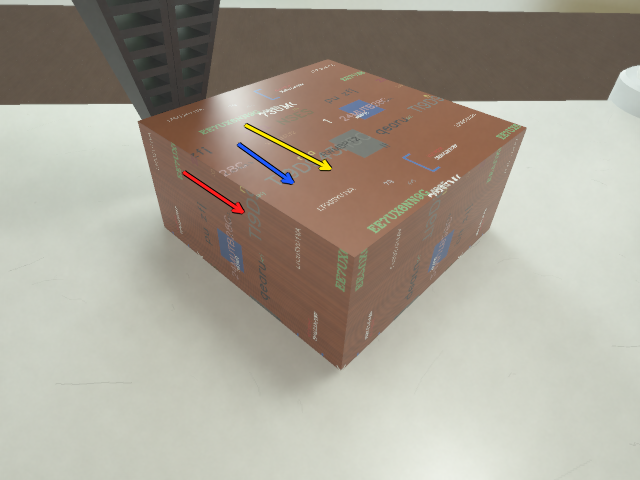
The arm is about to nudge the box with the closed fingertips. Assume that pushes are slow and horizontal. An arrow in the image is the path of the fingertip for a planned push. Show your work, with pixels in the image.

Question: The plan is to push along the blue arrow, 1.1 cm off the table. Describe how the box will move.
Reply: Center of mass: (333, 180)
Path: (239, 144) to (291, 182)
The line of the push goes through the center of mass.
That leaves almost no lever to turn it.
Answer: It slides along with almost no turn.
